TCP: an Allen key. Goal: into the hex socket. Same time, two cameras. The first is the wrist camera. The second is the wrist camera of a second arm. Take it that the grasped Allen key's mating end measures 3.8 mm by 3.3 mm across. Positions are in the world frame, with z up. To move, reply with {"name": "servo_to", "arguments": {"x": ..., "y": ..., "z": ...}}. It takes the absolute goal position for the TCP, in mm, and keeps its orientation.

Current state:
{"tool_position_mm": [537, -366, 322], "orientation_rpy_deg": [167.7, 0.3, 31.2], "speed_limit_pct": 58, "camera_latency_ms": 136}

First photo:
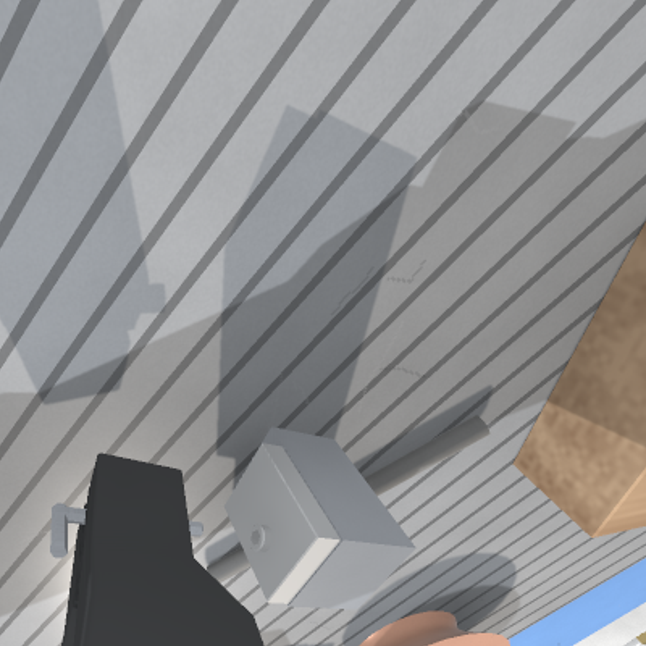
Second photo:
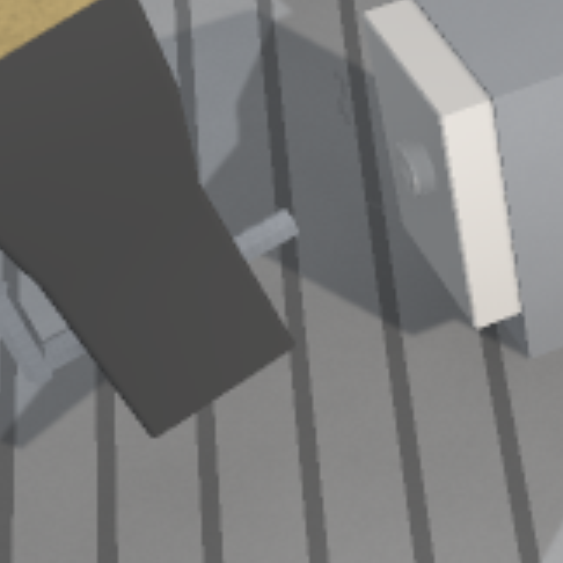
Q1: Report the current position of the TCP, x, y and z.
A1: [537, -366, 322]
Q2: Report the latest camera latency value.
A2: 136 ms
